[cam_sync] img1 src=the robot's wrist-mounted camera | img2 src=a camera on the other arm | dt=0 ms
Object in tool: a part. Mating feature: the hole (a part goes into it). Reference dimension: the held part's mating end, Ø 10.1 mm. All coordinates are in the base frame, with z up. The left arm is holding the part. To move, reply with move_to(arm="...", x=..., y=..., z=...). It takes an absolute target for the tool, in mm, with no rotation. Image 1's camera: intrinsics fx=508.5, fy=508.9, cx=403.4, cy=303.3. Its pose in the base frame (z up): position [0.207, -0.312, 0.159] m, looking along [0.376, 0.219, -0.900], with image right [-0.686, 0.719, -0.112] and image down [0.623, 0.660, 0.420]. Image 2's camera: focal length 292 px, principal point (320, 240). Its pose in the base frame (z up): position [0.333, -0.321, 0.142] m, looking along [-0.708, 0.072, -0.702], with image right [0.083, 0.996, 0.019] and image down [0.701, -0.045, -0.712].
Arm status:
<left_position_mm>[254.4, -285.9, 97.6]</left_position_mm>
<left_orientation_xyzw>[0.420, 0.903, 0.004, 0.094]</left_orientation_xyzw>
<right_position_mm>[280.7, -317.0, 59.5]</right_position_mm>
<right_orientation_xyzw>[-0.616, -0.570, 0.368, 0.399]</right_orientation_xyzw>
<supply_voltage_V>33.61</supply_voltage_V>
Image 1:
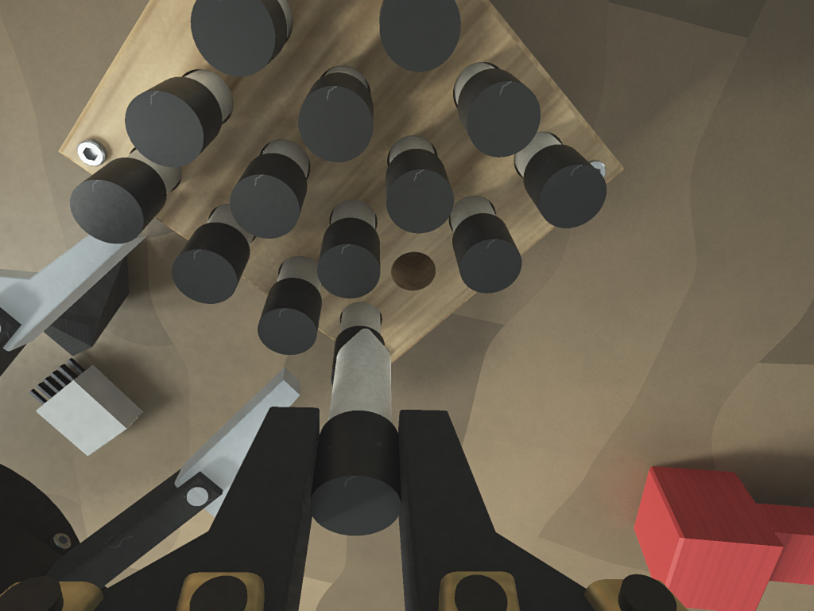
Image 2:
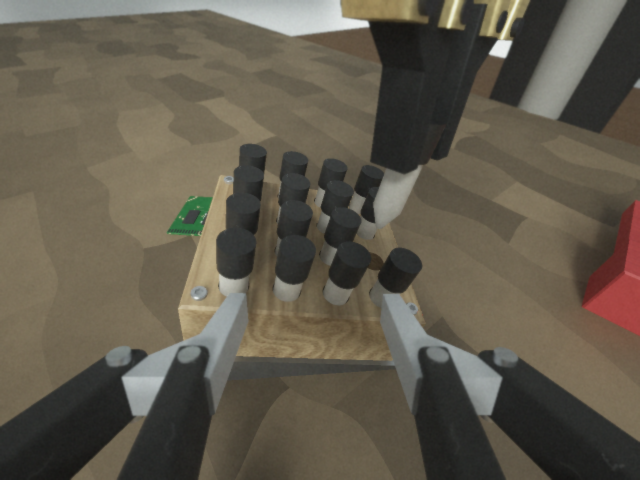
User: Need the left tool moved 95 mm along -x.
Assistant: move_to(arm="left", x=159.4, y=-285.9, z=97.6)
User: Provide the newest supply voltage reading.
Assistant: 33.61 V
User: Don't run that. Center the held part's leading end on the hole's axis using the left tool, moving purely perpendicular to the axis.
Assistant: move_to(arm="left", x=247.4, y=-277.2, z=95.7)
